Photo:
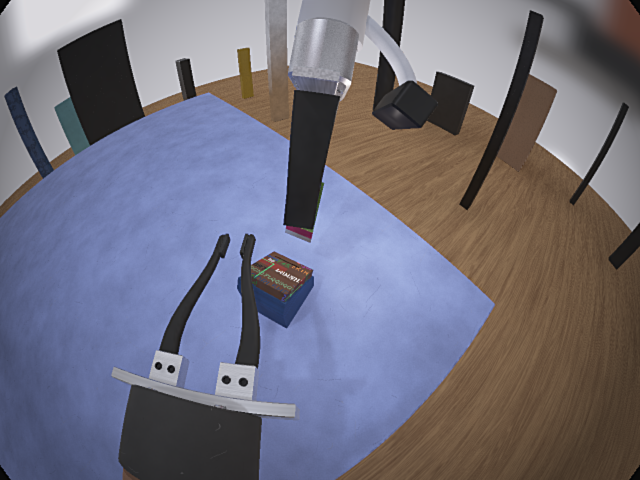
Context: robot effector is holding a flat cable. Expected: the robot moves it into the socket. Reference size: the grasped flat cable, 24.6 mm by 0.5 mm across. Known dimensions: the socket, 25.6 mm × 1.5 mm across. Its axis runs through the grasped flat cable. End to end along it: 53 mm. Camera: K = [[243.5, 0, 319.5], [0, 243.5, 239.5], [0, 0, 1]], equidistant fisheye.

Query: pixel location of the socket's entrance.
[286, 261]

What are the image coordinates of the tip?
[297, 237]

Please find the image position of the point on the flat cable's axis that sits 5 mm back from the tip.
[298, 232]

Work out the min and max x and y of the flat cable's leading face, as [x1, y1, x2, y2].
[285, 232, 310, 242]

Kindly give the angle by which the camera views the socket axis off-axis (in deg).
59.6

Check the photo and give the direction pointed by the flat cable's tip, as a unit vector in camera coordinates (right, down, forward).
[-0.21, 0.83, 0.52]

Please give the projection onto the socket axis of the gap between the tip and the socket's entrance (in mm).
26.2

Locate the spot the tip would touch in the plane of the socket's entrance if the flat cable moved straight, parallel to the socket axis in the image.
[291, 263]

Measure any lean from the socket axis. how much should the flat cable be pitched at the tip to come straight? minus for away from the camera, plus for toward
+7.3°

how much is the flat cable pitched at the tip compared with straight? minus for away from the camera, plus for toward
-7.3°

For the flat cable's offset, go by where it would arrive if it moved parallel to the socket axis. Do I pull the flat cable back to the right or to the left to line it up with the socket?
left

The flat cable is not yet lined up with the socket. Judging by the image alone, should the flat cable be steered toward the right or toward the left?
Toward the left

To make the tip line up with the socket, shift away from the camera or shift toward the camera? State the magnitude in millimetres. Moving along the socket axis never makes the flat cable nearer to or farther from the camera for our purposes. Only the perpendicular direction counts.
2.0 mm away

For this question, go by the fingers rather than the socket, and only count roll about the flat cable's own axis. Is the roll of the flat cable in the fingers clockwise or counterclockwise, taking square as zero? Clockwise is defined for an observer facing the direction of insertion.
Clockwise

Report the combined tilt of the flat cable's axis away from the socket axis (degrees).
7.7
